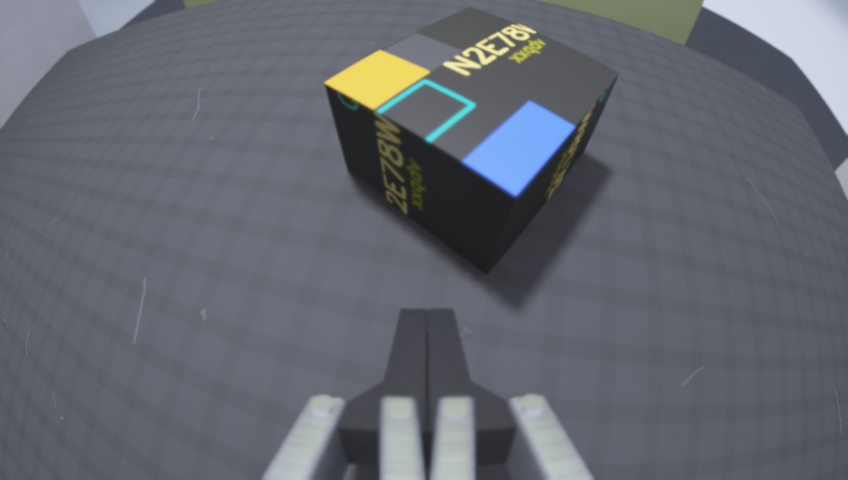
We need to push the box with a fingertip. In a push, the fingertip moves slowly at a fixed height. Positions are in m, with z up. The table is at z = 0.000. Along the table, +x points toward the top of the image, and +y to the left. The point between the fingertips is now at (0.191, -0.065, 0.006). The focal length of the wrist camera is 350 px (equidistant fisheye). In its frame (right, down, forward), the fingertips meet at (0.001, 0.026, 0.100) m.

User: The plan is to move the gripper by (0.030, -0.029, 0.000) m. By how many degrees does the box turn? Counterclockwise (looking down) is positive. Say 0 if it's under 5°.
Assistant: 15
